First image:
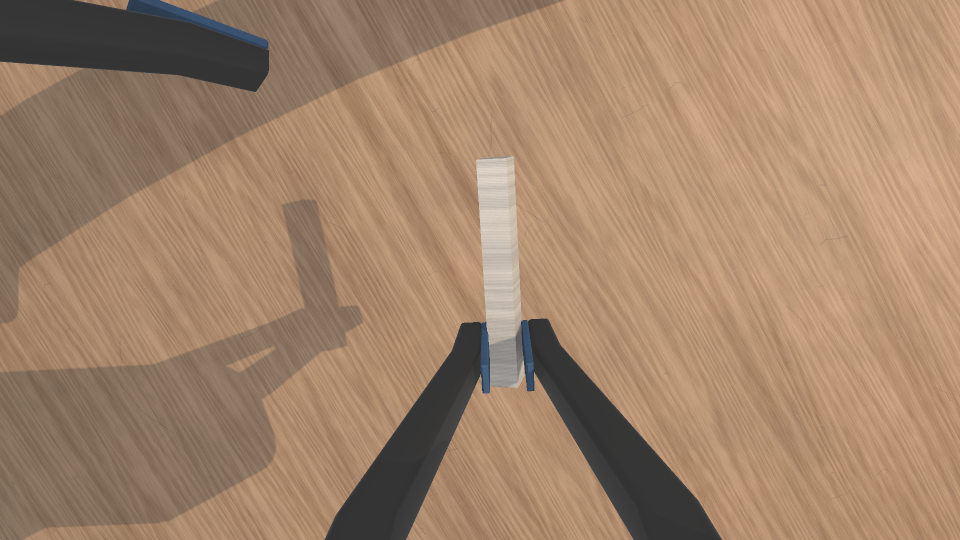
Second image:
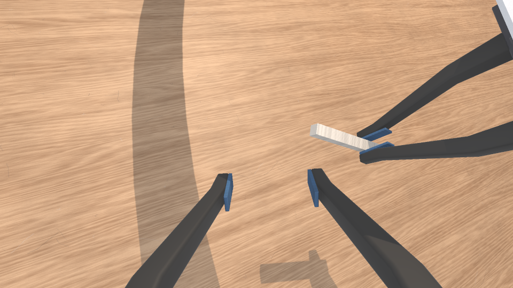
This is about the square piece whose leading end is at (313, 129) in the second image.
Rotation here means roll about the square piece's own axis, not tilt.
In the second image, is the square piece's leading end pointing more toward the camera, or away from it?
toward

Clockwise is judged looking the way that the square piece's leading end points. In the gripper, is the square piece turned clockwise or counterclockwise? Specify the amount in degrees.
counterclockwise, 16°

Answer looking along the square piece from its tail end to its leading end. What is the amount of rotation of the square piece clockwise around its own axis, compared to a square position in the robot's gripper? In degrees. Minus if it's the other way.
-16

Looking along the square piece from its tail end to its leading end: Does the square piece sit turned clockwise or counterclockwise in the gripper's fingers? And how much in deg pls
counterclockwise, 16°

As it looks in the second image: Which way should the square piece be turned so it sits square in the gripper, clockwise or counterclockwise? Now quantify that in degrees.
counterclockwise, 16°
